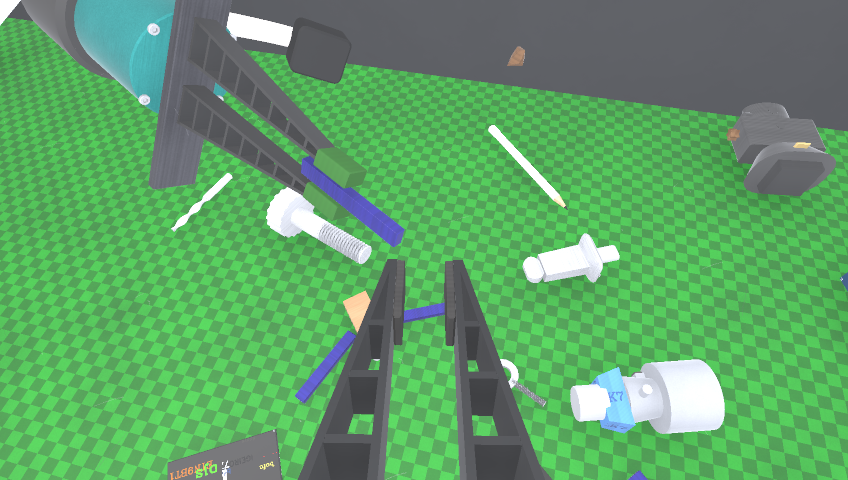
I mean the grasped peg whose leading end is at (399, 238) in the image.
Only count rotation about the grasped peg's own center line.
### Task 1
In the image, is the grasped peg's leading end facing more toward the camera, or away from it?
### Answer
toward
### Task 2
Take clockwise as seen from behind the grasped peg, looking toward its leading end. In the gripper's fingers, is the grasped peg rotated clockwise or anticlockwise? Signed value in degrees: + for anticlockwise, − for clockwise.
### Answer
-15
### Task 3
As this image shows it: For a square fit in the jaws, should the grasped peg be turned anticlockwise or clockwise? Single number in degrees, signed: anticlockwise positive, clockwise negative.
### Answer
-15
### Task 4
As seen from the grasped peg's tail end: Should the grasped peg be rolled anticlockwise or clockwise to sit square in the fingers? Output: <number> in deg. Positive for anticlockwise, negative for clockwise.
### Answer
15
